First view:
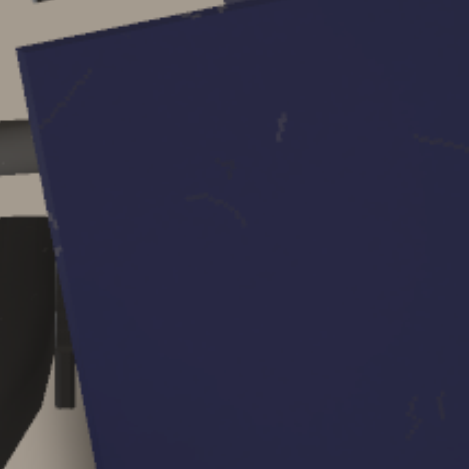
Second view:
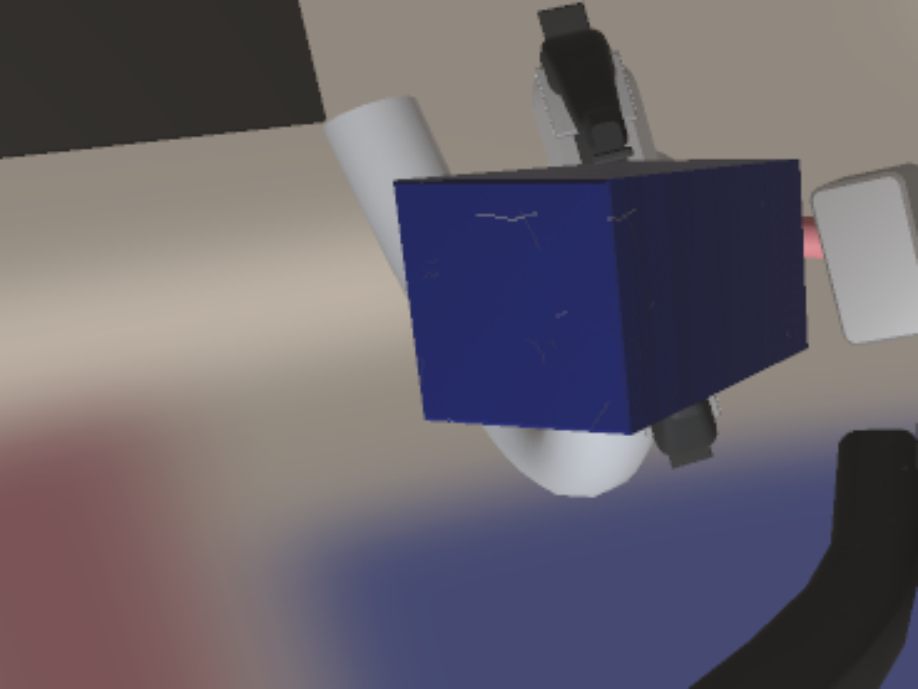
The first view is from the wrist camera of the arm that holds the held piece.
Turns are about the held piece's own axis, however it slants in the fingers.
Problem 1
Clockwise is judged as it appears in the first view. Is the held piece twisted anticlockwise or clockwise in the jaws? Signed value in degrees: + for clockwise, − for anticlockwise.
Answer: -11

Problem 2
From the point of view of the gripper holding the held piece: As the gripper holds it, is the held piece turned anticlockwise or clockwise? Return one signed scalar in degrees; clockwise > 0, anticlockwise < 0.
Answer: -11

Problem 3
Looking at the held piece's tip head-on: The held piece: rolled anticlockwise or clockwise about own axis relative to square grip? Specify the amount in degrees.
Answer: Clockwise, 11 deg

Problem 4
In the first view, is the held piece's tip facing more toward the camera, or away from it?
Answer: Away

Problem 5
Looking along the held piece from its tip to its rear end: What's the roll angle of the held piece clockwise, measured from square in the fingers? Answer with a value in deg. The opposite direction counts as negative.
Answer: +11
